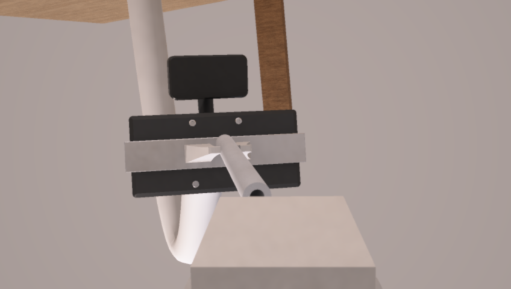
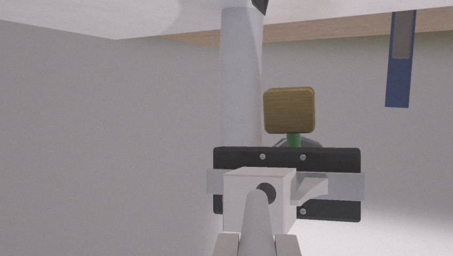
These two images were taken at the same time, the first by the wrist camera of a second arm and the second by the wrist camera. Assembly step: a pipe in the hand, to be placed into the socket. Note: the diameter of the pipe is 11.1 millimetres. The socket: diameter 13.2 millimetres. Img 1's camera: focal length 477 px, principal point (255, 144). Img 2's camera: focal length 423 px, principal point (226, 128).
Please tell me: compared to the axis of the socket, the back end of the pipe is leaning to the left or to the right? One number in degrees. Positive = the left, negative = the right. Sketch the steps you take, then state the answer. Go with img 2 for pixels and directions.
Leading end at (256, 199)
50 mm back along its center line: (256, 220)
If it were straight, that would be at (229, 219)
The difference has a component of 26.3 px to the right
At about 2.44 px/mm, that's 26.3 / 2.44 = 10.8 mm
Its back end leans asin(10.8 / 50) = 12° that way, so its leading end points to the left
So: -12
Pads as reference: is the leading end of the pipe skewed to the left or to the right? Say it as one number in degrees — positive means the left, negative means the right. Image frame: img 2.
0
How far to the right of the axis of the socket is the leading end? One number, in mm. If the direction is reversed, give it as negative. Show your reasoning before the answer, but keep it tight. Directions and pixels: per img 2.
Leading end at (256, 199), socket at (265, 193)
Gap along the axis ≈ 30.2 mm
Pushed straight in, it lands at (268, 191)
Its miss has a component of 3.1 px to the right
Scale that way ≈ 1.69 px/mm
Offset = 3.1 / 1.69 = 1.8 mm
So: 1.8
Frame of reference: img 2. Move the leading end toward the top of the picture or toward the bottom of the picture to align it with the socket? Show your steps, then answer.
Leading end at (256, 199), socket at (265, 193)
Gap along the axis ≈ 30.2 mm
Pushed straight in, it lands at (268, 191)
Its miss has a component of 2.6 px toward the top of the picture
Scale that way ≈ 1.71 px/mm
Offset = 2.6 / 1.71 = 1.5 mm
So: down
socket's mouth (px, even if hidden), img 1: (258, 228)
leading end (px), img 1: (257, 196)
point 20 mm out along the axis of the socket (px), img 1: (260, 208)
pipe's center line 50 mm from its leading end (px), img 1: (239, 167)
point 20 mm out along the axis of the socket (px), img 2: (257, 199)
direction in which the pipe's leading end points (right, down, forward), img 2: [0.07, 0.00, 1.00]
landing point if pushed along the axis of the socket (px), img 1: (252, 224)
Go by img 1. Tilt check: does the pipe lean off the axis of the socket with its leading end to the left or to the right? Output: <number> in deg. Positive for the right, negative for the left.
12
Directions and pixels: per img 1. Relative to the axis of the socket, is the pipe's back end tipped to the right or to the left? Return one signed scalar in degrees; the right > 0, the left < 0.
-12
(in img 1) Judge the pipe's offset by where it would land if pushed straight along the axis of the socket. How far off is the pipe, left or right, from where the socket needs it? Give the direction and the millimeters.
2.0 mm left
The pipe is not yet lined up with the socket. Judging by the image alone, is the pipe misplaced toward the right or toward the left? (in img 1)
Toward the left
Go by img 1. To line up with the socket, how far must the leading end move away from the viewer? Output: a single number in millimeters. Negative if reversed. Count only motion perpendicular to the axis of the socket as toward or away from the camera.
1.2
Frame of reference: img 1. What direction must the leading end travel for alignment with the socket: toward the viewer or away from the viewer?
away
